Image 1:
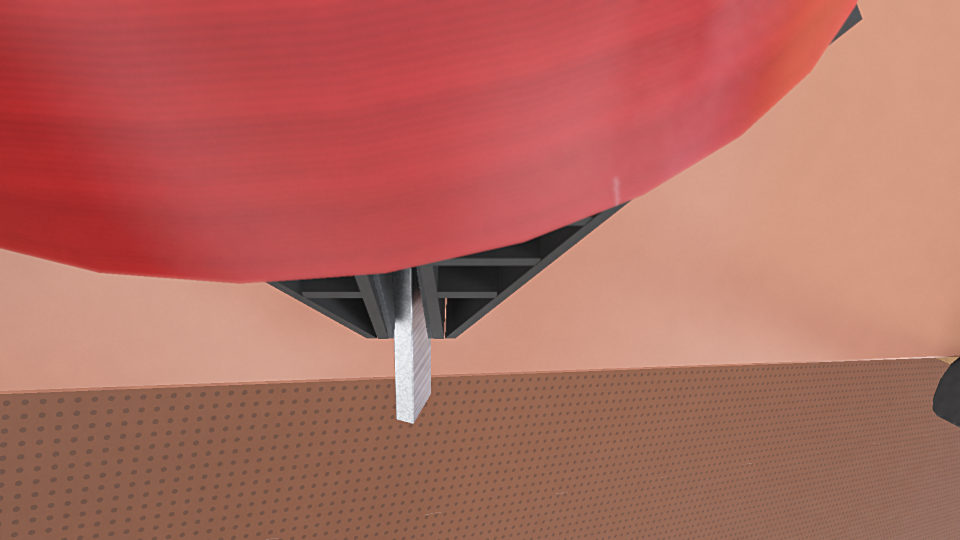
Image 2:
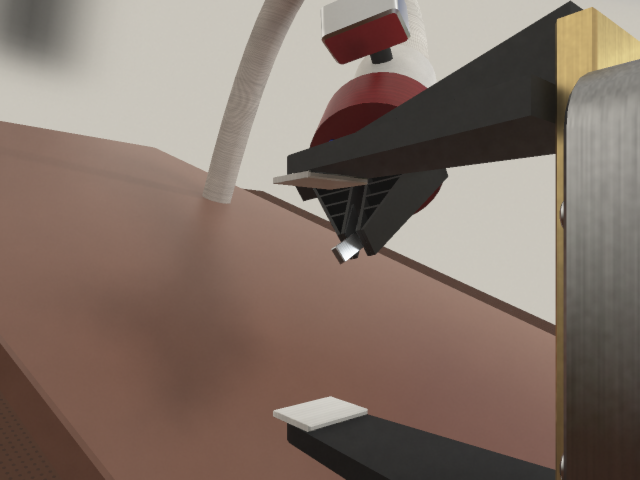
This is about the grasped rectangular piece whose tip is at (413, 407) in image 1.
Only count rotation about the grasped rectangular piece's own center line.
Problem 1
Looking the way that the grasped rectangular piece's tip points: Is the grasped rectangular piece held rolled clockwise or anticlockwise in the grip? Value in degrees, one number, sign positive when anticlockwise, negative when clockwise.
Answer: -18
